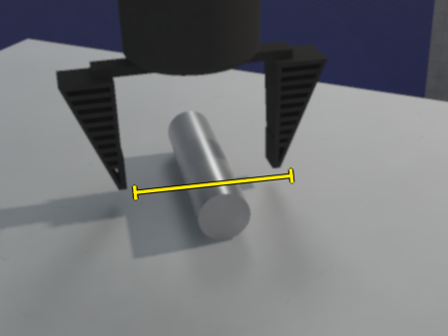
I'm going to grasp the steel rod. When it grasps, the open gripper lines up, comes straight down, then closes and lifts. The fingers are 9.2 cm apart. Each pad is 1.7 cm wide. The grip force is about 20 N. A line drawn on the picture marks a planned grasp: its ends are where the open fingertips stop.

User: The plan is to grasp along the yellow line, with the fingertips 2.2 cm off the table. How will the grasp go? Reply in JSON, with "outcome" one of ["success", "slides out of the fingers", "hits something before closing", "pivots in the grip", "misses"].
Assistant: {"outcome": "slides out of the fingers"}
